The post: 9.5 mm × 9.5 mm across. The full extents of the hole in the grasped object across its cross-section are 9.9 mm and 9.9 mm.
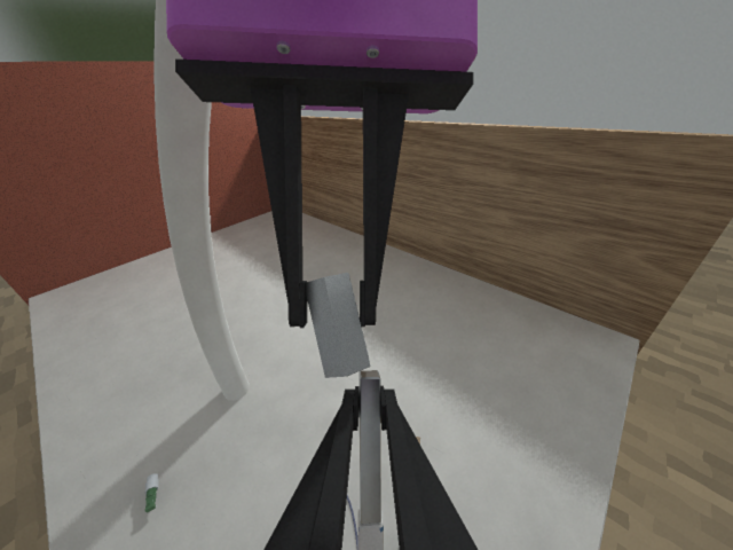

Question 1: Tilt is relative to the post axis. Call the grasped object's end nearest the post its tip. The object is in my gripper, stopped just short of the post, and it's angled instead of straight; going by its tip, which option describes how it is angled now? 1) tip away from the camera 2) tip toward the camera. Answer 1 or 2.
2
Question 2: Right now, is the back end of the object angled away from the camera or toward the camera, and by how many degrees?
Away from the camera, 5 degrees
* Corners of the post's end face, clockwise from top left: x=360, y=370, x=377, y=370, x=378, y=376, x=361, y=377
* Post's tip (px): x=369, y=373
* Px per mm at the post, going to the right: 2.1
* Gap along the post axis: 2.9 mm
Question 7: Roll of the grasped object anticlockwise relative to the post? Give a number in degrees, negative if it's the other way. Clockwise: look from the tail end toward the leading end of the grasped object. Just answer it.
-2
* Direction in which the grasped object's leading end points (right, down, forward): [0.24, 0.97, -0.06]
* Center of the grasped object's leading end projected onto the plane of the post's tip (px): x=348, y=375
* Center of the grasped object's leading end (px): x=348, y=368
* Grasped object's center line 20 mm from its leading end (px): x=338, y=326
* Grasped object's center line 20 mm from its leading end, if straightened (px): x=348, y=325
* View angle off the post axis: 69°
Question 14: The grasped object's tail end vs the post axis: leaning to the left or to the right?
Left
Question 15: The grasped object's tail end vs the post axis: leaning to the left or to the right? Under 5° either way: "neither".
Left
